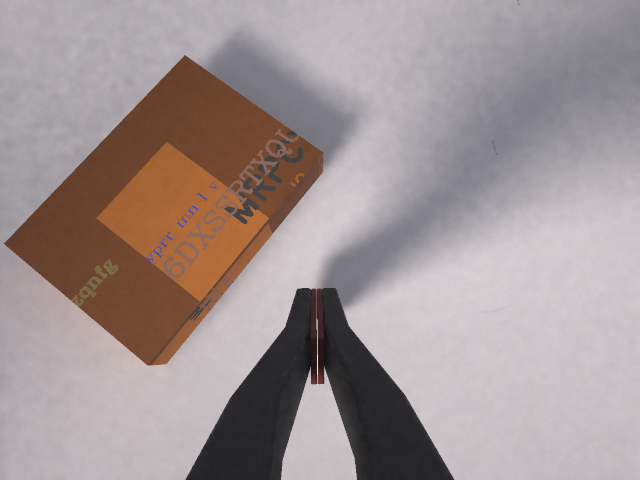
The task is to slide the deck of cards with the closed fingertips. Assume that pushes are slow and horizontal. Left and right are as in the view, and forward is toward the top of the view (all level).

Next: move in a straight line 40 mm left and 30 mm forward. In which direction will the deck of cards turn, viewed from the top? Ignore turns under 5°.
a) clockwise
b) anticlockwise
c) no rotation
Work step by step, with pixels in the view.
The push goes from [316, 306] to [196, 216].
In the view, it goes mostly left.
The center of mass is at [175, 205].
The push's line passes through the center of mass.
Pushing left, through the center of mass, slides it with almost no turn.
Answer: c
